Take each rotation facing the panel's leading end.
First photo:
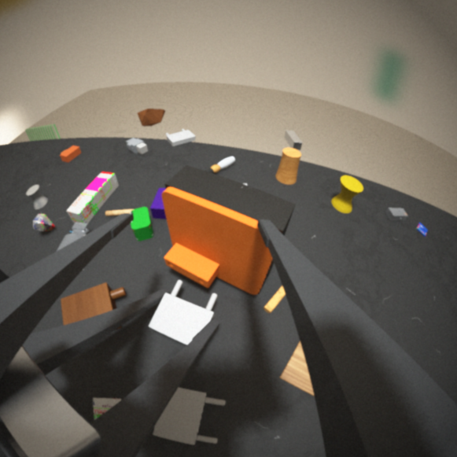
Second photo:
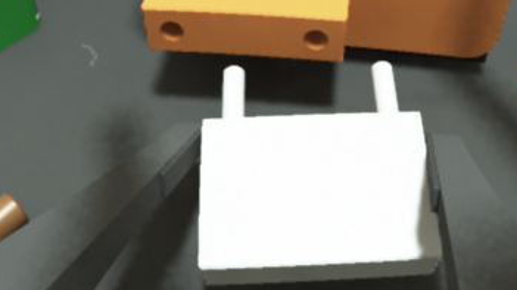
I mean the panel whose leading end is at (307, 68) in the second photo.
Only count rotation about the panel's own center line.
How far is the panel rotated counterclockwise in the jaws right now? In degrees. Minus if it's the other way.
5
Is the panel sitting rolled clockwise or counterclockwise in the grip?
Counterclockwise
